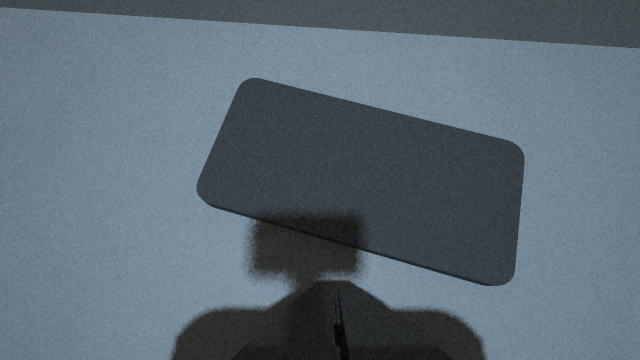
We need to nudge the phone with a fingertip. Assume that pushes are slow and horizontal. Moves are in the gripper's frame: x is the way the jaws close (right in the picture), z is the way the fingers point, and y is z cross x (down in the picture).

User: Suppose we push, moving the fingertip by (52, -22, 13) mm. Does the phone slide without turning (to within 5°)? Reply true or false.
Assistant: false

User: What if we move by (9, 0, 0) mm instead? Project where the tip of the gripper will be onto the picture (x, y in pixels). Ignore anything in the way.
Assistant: (352, 292)
